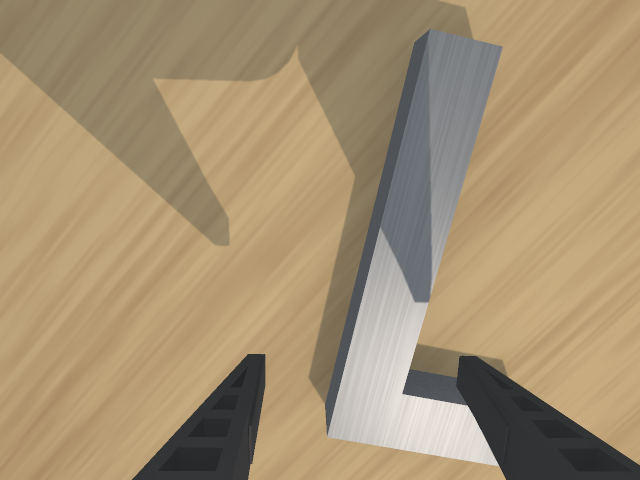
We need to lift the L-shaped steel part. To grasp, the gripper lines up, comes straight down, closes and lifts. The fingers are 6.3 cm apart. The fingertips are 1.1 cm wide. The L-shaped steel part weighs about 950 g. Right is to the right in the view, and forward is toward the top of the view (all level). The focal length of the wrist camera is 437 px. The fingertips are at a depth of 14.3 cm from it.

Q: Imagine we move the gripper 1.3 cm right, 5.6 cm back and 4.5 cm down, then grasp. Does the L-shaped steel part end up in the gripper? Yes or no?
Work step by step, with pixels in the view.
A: Open fingertips: (306, 427) and (443, 428)
Their height above the table: 0.4 cm
Way in: a finger hits the L-shaped steel part at (456, 457).
Answer: No

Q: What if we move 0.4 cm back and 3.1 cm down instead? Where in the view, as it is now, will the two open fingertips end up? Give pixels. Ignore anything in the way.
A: (273, 336) and (431, 338)

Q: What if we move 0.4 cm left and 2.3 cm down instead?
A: (261, 337) and (427, 339)

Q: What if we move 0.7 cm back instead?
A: (266, 389) and (456, 390)

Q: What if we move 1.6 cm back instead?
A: (266, 411) and (454, 412)
